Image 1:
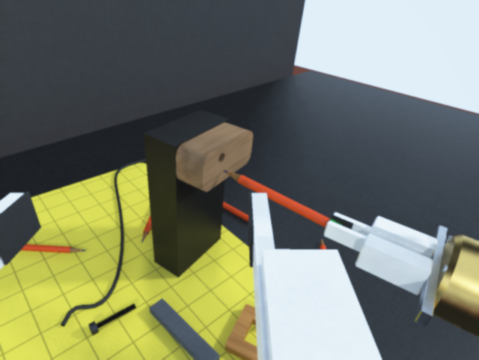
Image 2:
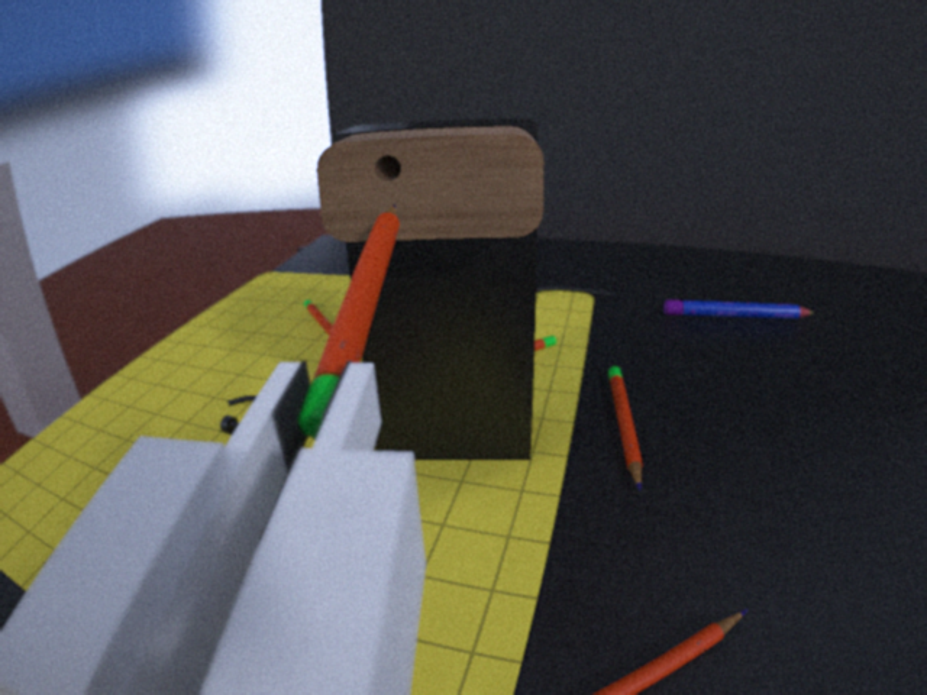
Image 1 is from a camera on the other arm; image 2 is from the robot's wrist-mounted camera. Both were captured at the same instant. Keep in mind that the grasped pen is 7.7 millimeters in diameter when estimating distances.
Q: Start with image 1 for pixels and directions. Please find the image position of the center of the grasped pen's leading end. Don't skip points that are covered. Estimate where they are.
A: (223, 170)

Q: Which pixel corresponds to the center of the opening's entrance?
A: (221, 157)

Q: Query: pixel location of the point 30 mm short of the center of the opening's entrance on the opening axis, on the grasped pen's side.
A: (250, 169)

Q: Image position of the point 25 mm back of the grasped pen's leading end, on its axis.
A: (247, 182)

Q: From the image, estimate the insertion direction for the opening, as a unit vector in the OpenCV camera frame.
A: [-0.82, -0.36, 0.45]

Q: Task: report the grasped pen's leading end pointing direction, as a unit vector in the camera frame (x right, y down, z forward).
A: [-0.83, -0.42, 0.37]

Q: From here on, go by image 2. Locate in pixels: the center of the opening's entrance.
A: (388, 168)

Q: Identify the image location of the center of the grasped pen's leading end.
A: (394, 205)

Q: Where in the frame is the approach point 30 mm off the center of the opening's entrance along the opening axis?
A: (369, 185)

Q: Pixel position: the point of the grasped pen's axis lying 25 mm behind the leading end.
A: (384, 232)

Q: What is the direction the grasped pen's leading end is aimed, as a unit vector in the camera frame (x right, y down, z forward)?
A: [-0.01, -0.55, 0.83]

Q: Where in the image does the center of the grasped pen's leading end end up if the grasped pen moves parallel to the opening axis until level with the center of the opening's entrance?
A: (395, 204)

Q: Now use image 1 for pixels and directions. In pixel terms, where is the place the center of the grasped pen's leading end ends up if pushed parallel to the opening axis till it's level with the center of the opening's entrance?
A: (221, 169)

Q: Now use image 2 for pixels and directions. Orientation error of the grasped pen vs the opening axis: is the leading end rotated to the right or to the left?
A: Left

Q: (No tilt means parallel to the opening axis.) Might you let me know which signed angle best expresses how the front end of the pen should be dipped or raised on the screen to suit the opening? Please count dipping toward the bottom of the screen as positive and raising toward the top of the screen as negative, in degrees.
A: +6°

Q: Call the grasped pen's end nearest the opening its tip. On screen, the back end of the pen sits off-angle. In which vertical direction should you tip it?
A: Up

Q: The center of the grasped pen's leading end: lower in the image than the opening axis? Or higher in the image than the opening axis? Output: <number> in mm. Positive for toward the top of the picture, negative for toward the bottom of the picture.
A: -13.0

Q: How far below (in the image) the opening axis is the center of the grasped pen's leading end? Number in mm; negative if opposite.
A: +13.0
